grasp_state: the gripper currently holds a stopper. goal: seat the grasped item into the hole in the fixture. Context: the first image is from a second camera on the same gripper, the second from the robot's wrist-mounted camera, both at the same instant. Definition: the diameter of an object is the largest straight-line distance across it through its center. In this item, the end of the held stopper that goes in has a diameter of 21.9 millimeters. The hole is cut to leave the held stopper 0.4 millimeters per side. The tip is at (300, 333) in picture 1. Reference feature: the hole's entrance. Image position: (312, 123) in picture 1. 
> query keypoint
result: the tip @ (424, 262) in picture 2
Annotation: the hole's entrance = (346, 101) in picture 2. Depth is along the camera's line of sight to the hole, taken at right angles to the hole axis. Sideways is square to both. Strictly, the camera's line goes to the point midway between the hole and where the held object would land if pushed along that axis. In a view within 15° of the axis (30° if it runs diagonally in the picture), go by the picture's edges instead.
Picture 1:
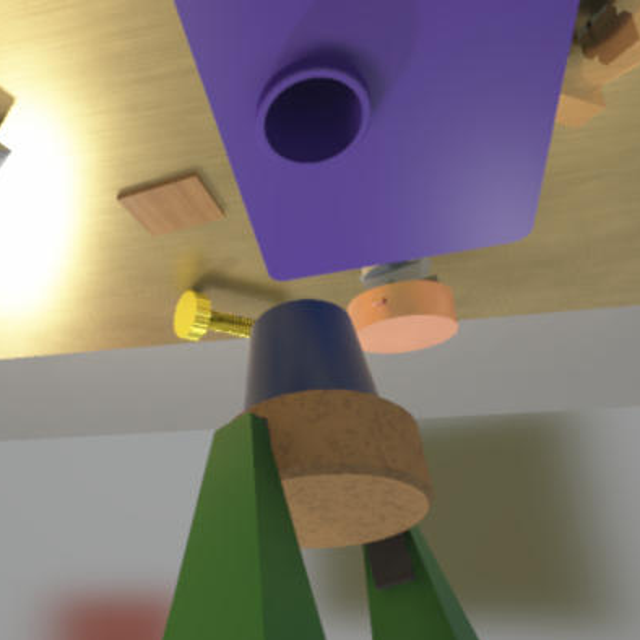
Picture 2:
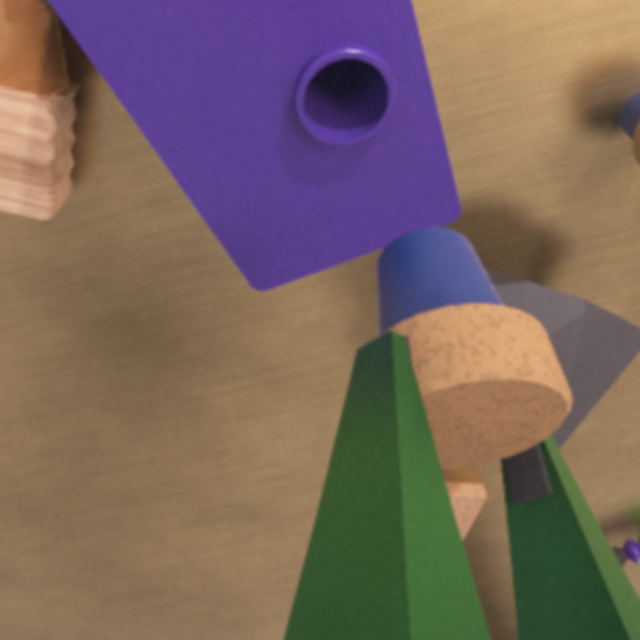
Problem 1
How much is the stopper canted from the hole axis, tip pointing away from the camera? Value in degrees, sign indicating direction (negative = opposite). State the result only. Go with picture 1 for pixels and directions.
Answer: 3
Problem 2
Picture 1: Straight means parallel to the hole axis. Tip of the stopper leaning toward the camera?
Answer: No
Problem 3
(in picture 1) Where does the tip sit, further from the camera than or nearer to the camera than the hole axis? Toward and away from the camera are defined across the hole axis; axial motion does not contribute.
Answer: nearer
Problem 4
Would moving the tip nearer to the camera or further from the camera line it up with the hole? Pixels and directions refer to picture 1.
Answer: further
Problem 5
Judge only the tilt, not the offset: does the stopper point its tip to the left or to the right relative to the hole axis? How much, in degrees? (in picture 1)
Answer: left, 4°
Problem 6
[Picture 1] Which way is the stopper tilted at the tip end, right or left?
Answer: Left
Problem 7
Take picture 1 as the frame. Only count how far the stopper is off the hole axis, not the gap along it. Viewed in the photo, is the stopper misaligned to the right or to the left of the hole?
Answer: Left
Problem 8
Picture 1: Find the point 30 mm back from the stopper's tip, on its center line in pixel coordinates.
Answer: (320, 491)
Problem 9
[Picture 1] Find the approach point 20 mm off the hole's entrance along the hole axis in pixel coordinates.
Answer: (316, 181)
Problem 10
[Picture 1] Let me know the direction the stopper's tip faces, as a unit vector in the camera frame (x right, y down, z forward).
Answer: [0.02, -0.82, 0.57]
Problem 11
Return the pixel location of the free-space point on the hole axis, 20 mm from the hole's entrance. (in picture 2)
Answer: (359, 142)
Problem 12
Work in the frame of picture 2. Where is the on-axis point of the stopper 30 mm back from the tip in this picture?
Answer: (462, 406)
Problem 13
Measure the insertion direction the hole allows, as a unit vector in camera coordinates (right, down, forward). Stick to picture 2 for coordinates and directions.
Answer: [-0.14, -0.72, 0.68]
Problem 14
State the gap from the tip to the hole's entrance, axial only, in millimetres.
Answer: 61.3 mm
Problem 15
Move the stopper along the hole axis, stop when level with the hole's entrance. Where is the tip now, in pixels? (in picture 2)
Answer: (364, 104)
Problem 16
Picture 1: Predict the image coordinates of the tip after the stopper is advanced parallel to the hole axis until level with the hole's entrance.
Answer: (292, 118)
